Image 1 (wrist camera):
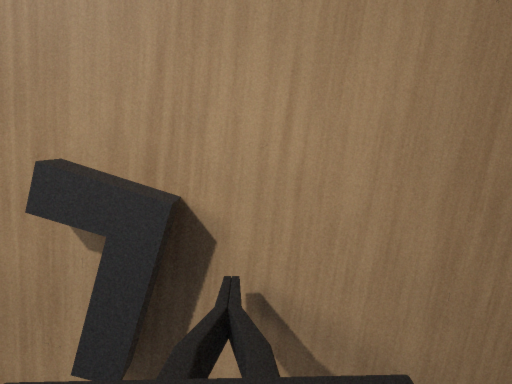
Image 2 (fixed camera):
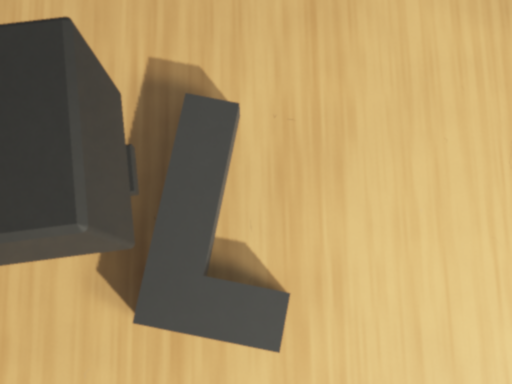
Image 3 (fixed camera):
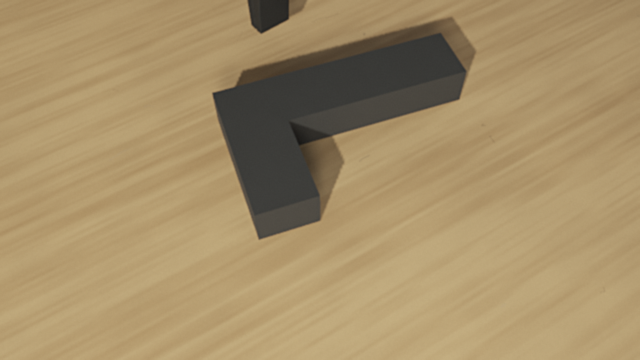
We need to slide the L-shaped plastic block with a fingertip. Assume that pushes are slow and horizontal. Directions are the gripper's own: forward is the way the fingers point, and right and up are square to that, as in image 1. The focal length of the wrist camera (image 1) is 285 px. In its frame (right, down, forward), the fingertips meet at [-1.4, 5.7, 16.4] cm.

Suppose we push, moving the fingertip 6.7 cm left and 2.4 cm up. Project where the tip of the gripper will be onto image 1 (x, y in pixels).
[111, 251]

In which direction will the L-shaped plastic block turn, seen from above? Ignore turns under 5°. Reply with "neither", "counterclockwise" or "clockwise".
counterclockwise

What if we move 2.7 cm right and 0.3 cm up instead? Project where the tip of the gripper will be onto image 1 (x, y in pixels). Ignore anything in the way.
[278, 285]

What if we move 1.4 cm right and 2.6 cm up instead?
[256, 248]

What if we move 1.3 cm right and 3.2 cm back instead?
[254, 326]
